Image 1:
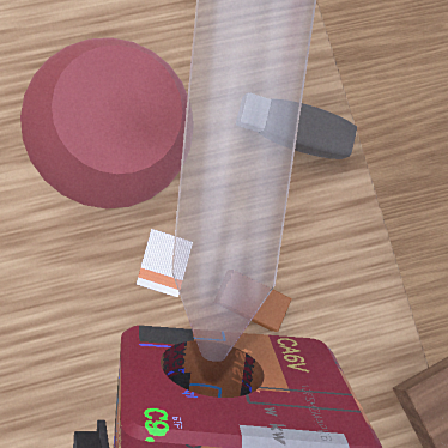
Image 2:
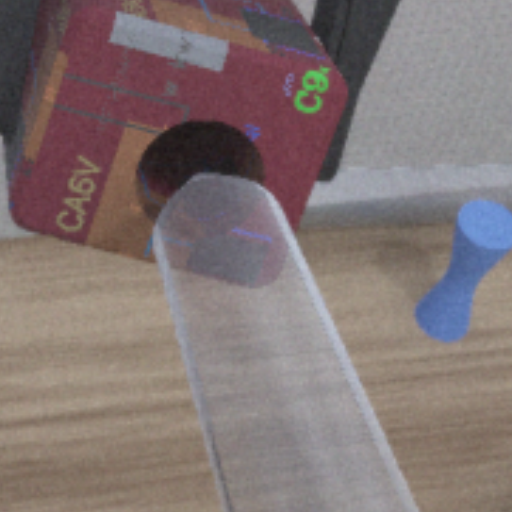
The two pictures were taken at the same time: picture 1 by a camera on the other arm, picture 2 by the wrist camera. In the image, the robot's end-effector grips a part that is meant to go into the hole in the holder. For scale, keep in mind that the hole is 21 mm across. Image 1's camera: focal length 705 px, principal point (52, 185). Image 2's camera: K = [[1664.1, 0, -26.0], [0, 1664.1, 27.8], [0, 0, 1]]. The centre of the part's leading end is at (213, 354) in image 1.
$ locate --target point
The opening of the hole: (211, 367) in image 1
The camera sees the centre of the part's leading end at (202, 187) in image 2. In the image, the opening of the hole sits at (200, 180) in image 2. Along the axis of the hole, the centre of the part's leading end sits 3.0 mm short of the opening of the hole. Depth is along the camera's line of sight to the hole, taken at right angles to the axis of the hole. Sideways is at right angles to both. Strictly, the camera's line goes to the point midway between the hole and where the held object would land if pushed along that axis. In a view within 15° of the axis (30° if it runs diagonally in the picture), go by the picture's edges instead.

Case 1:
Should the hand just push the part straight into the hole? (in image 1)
Yes. It's lined up and straight, so guide it straight in.

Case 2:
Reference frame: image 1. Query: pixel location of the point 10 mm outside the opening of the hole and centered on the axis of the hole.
(216, 324)

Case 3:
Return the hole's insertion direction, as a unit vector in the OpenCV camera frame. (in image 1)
[-0.03, 0.95, 0.32]

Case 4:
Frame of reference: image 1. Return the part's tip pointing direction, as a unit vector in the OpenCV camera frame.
[-0.03, 0.95, 0.32]

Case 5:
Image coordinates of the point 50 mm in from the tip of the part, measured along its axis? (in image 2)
(258, 344)

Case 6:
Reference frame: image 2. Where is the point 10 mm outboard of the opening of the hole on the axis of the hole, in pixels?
(209, 206)

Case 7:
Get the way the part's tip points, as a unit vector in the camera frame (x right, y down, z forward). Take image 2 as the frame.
[-0.02, -0.32, 0.95]

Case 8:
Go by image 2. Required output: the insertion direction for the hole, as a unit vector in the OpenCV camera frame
[-0.02, -0.32, 0.95]

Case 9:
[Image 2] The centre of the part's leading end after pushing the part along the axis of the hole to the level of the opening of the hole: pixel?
(200, 180)

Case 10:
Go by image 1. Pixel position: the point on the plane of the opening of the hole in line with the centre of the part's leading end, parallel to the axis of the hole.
(211, 367)

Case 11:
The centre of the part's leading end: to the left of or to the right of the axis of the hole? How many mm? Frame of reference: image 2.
0.0 mm
